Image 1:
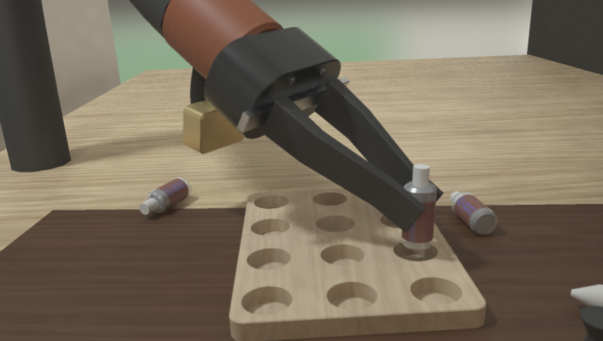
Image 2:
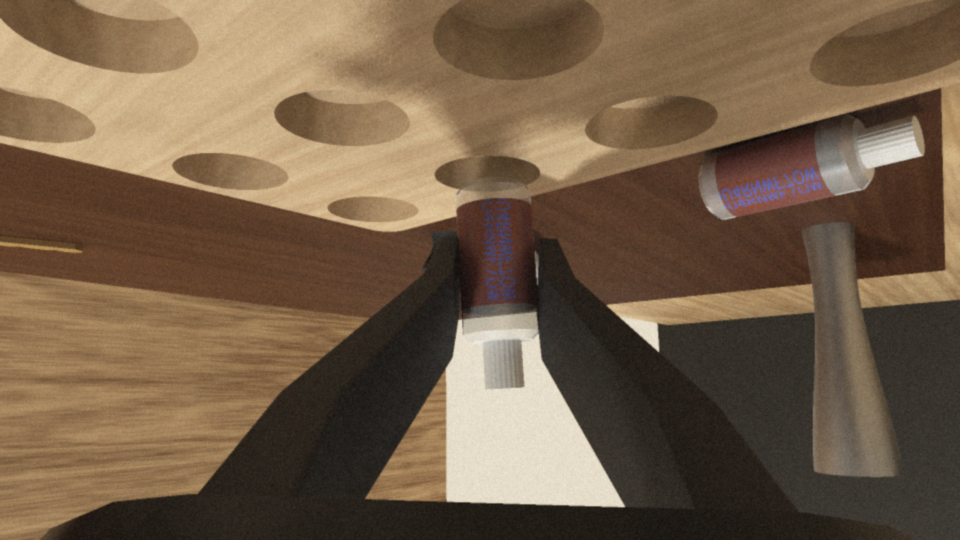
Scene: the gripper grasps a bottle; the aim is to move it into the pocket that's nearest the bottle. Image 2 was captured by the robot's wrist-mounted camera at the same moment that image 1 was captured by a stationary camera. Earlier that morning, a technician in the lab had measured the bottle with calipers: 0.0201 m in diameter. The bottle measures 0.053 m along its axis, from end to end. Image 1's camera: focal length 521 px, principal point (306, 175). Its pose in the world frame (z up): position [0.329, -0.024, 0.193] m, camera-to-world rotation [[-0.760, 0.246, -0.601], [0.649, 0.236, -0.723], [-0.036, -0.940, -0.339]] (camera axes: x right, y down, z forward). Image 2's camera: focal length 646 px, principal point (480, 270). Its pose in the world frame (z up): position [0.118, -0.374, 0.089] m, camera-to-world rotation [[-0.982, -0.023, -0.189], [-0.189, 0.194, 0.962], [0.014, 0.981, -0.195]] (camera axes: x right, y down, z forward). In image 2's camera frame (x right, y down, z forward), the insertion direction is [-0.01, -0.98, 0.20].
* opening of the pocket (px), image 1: (415, 250)
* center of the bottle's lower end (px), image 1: (416, 245)
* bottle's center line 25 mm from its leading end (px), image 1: (418, 209)
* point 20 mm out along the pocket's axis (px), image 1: (416, 222)
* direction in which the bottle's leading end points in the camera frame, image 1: [0.01, 0.95, 0.31]
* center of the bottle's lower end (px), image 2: (492, 187)
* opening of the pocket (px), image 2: (487, 175)
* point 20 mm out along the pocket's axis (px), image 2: (488, 247)
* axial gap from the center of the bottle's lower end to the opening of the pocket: 3.4 mm
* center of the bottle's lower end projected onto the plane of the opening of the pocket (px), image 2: (492, 175)
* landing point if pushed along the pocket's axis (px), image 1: (416, 249)
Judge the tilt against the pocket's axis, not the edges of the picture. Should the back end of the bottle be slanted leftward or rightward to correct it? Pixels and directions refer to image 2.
It should be slanted leftward.
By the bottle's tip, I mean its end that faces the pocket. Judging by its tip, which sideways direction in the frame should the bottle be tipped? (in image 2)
Right
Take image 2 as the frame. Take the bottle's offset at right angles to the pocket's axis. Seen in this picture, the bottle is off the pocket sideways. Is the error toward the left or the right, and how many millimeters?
Toward the right, 1.3 mm
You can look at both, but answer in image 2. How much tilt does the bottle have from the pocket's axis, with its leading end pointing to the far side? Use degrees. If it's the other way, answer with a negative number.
0
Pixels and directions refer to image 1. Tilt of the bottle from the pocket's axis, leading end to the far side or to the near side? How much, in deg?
near side, 2°
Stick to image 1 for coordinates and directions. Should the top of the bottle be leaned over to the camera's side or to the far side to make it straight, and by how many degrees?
To the camera's side, 2 degrees.
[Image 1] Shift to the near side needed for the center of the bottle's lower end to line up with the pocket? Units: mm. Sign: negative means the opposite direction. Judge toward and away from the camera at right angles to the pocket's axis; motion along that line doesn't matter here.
1.2
